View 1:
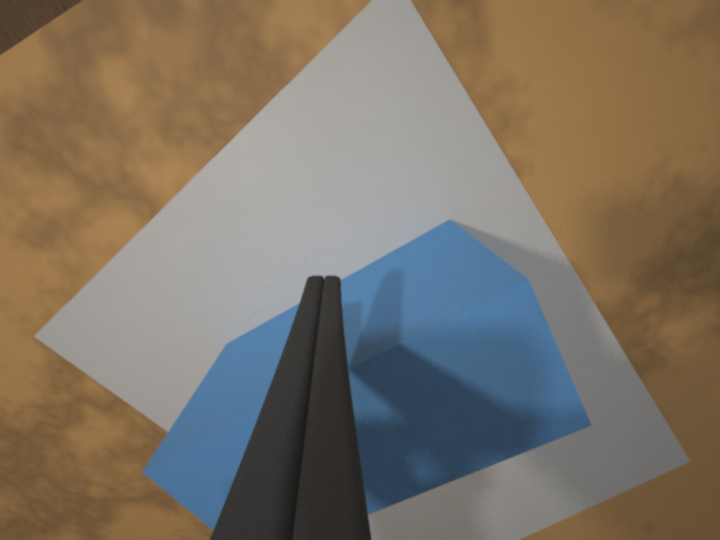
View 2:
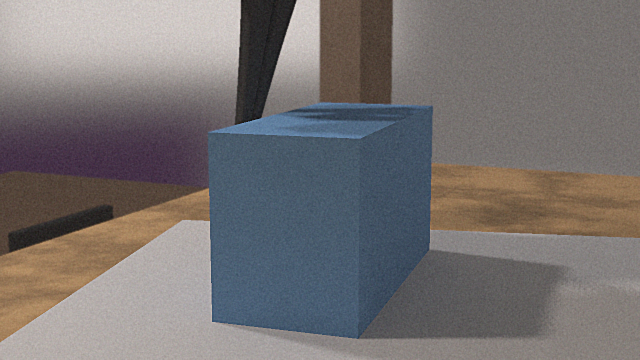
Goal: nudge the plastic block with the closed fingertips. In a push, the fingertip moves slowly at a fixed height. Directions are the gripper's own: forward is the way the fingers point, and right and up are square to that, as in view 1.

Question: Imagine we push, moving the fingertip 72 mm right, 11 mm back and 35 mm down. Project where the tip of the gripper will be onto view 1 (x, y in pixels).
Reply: (527, 373)

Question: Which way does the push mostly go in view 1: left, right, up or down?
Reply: right

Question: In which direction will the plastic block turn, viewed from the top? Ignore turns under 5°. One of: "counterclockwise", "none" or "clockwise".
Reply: clockwise

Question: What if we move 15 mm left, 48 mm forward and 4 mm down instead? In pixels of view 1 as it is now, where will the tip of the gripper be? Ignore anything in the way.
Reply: (298, 218)

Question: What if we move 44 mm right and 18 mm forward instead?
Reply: (449, 248)

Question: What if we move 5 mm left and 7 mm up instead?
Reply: (306, 264)

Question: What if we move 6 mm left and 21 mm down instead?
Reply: (310, 325)
